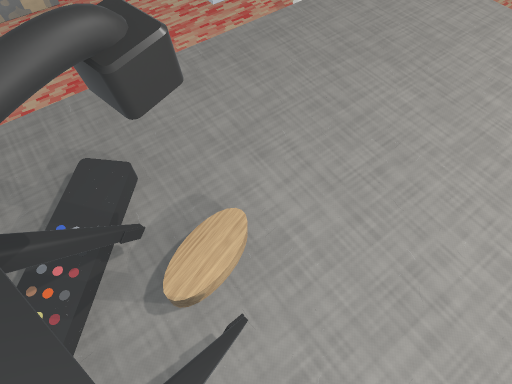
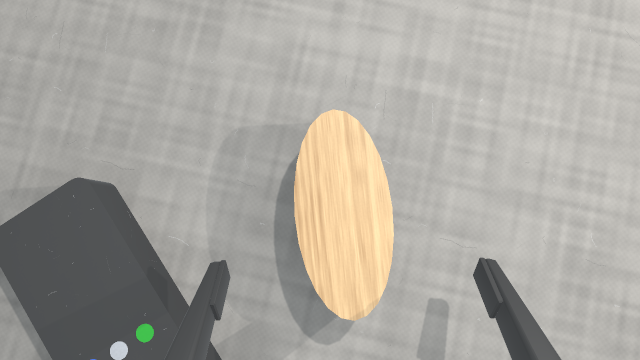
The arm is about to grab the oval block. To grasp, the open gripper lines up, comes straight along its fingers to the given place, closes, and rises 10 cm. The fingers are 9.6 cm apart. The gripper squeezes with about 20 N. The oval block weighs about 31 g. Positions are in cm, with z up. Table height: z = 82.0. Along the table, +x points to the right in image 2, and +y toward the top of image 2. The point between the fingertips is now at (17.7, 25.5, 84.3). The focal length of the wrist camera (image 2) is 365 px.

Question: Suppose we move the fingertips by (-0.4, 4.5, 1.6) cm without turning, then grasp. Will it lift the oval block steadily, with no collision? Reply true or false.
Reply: false

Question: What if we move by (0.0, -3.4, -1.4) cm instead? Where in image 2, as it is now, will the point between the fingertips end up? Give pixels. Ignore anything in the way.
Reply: (349, 347)

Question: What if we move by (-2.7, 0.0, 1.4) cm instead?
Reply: (278, 271)
